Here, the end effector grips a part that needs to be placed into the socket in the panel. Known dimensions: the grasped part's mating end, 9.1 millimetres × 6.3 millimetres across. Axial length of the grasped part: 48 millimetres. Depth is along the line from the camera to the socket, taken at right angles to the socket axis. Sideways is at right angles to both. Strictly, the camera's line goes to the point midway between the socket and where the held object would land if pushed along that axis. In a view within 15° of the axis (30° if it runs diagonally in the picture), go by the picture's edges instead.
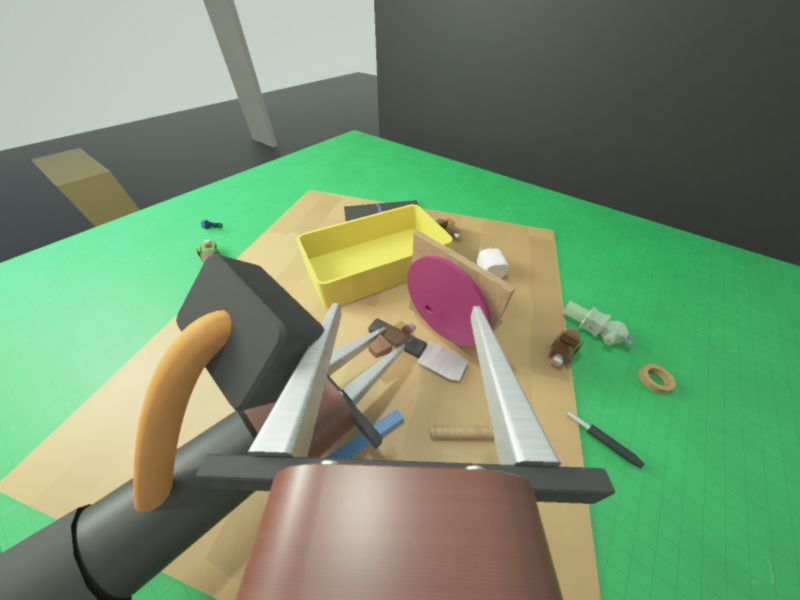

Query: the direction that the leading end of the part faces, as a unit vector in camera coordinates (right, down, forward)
[0.73, -0.40, 0.55]
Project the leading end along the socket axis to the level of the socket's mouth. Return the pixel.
[431, 311]
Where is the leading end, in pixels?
[412, 326]
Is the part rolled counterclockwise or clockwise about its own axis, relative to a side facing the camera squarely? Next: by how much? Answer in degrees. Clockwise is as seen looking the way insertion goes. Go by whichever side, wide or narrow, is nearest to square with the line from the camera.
Can't tell exactly from this view: probably between 0 degrees and 47 degrees counterclockwise. A closer look or another angle would help.
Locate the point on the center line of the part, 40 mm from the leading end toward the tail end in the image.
[379, 347]
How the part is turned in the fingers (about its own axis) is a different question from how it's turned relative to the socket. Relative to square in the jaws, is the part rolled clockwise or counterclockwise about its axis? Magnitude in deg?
Can't tell exactly from this view: probably between 32 degrees clockwise and 16 degrees counterclockwise. I'd look again from closer, or from another side.
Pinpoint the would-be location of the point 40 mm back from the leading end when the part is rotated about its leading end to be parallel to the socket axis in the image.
[380, 352]
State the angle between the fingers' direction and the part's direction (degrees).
3 degrees
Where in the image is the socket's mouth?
[428, 309]
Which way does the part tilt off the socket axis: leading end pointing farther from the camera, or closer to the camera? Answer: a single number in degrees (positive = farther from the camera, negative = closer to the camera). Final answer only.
7
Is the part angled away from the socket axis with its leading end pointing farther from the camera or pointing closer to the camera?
farther
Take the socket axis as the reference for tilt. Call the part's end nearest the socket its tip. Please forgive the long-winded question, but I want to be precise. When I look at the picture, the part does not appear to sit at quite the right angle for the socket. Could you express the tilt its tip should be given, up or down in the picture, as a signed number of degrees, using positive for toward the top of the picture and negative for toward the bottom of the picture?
+5°
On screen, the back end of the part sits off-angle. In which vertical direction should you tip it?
Down
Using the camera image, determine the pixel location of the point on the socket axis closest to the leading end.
[410, 323]
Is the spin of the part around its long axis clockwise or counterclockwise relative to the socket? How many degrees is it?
Unclear from this view: probably between 30 degrees clockwise and 18 degrees counterclockwise. A closer look or another angle would help.
